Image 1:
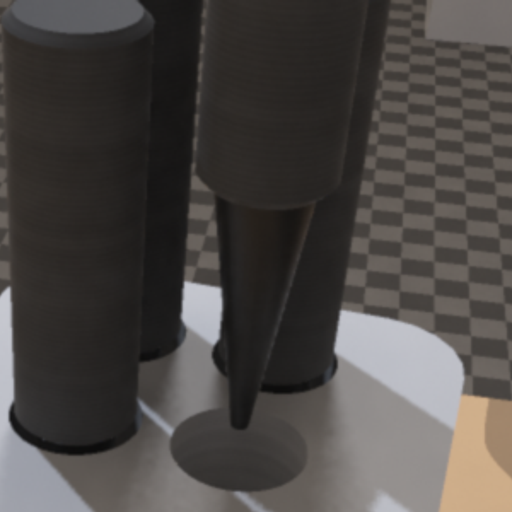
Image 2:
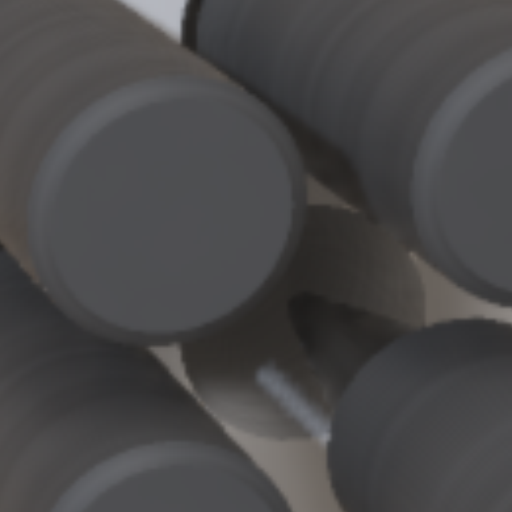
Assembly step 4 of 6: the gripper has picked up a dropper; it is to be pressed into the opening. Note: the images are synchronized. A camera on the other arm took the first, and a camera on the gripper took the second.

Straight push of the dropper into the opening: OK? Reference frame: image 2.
Yes. It's lined up and straight, so slide it straight in.
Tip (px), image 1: [239, 424]
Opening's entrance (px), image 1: [238, 448]
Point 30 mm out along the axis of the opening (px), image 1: [265, 204]
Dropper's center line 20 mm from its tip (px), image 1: [256, 268]
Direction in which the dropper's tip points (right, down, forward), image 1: [-0.03, 0.76, 0.65]
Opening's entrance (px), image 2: [302, 324]
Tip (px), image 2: [303, 307]
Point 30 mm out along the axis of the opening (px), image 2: [447, 454]
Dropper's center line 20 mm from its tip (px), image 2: [397, 390]
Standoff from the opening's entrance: 2.0 mm
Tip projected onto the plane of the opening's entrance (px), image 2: [294, 300]
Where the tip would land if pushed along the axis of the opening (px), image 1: [237, 438]
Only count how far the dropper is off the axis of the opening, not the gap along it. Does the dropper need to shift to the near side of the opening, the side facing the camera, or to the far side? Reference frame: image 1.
near
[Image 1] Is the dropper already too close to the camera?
No
